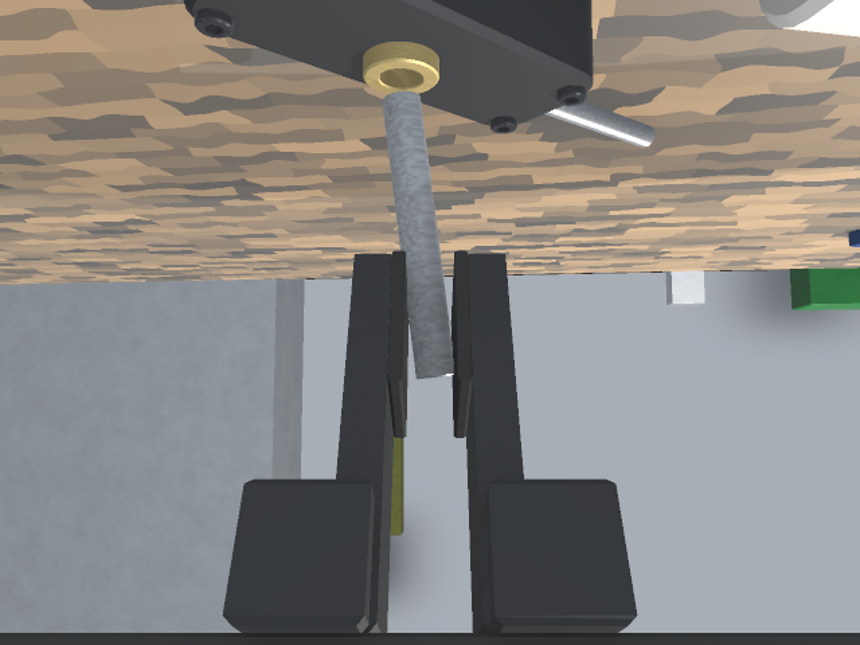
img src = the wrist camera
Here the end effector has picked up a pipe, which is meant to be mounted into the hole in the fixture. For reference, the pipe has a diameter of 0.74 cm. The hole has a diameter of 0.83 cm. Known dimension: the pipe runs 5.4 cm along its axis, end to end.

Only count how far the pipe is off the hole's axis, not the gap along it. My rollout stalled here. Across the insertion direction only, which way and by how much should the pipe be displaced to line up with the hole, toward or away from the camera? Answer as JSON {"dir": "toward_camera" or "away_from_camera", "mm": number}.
{"dir": "toward_camera", "mm": 2}
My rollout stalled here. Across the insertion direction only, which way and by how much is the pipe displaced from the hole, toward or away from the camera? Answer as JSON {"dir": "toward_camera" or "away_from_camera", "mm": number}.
{"dir": "away_from_camera", "mm": 2}
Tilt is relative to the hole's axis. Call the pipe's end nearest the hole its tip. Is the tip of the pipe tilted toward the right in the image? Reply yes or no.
no
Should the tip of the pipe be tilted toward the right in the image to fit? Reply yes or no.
yes
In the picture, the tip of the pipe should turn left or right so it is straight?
right
